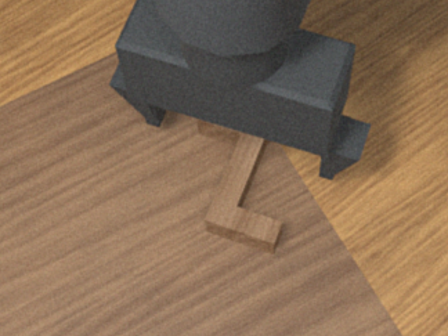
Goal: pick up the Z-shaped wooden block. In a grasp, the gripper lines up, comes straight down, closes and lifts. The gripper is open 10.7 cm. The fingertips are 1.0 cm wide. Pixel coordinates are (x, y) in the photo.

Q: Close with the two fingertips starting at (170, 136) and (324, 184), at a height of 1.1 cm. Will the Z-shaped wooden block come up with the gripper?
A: Yes.
